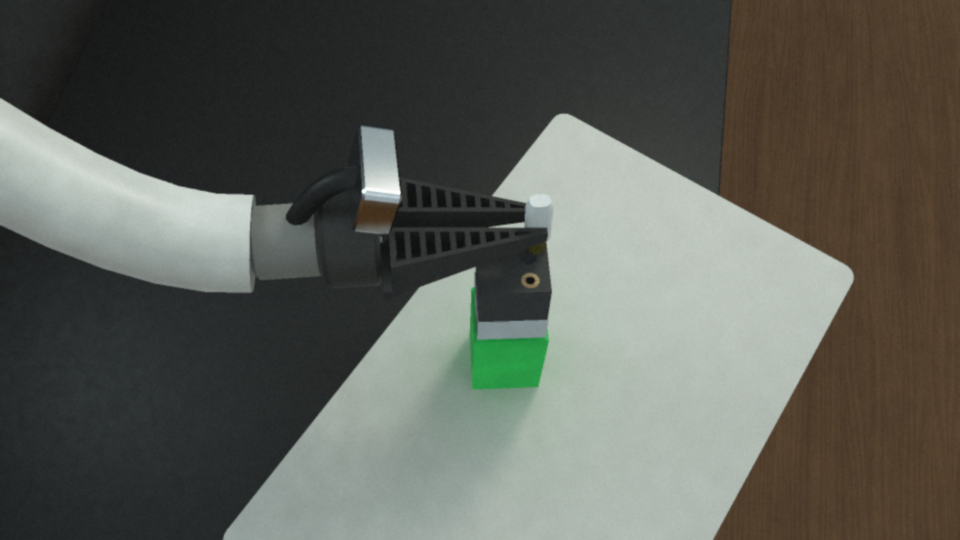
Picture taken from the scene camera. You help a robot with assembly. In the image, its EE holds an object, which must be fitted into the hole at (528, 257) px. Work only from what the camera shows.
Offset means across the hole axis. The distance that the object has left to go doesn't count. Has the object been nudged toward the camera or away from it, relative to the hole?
Away from it

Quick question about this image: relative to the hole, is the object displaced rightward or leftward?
It's displaced rightward.

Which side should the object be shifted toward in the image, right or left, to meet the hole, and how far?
Left, 4.7 mm
